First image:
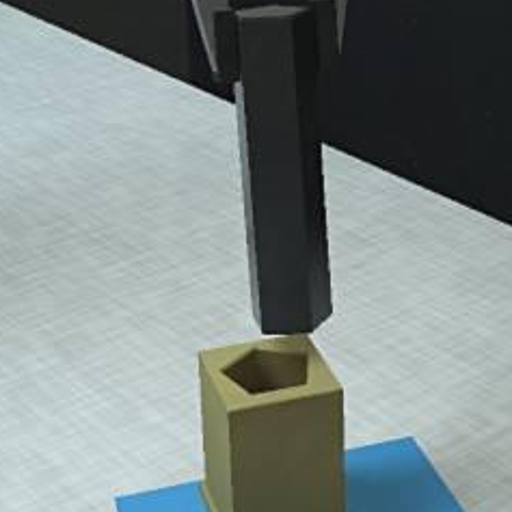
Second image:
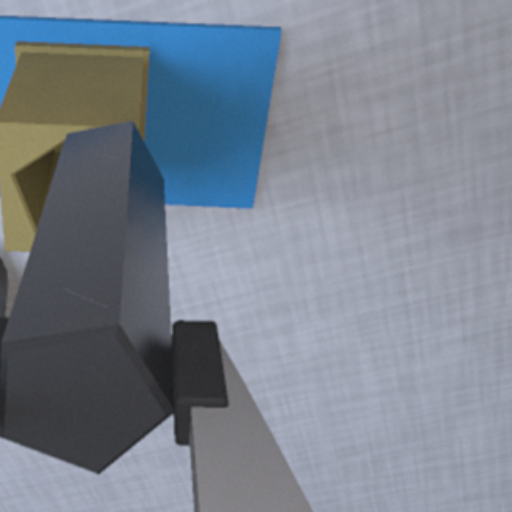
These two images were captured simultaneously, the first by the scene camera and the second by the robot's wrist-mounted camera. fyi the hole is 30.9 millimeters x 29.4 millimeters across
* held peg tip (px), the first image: x=291, y=322
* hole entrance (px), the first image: x=268, y=369
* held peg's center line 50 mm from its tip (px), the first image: x=281, y=184
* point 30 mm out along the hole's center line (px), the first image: x=265, y=290
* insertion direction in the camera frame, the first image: [0.02, 0.94, 0.34]
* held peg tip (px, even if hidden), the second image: x=109, y=170
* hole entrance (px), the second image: x=67, y=194
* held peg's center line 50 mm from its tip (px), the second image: x=99, y=245
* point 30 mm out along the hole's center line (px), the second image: x=57, y=250
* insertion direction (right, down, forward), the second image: [0.04, -0.66, 0.75]
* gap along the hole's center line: 9.0 mm
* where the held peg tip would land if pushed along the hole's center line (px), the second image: x=110, y=155
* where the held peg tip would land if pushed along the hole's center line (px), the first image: x=292, y=345

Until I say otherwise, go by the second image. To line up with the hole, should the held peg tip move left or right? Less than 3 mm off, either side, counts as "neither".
left

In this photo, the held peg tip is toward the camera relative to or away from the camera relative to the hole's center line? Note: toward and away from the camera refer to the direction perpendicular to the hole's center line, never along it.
toward

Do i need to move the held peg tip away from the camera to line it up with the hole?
yes

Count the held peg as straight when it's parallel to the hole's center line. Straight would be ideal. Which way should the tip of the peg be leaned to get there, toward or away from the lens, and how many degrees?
Toward the lens, 9°

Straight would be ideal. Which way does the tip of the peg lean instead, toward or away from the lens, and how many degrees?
Away from the lens, 9°

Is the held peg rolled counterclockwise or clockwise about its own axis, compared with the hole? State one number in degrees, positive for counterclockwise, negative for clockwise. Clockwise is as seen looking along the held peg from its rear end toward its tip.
-23

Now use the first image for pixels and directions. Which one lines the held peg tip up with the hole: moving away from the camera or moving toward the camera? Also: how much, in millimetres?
toward, 15.4 mm

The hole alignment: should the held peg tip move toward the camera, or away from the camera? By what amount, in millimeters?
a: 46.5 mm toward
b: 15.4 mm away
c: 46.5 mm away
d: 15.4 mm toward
d

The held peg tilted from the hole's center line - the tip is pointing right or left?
right

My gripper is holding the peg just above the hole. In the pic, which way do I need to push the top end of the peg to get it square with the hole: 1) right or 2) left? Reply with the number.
1
